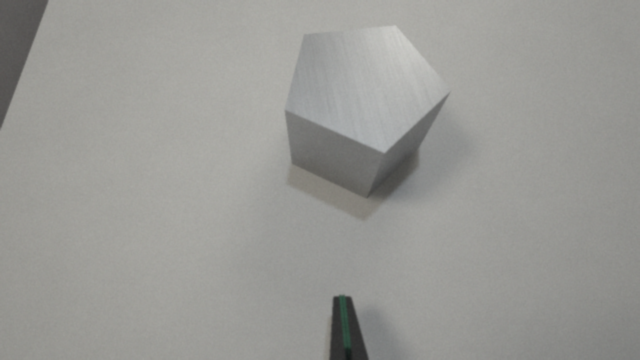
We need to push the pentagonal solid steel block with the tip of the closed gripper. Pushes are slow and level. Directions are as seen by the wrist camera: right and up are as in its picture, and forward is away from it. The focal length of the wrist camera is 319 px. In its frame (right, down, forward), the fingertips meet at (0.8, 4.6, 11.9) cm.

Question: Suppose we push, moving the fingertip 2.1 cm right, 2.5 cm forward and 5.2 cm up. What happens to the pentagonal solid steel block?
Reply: It slides, and turns counterclockwise by about 10° (seen from above).
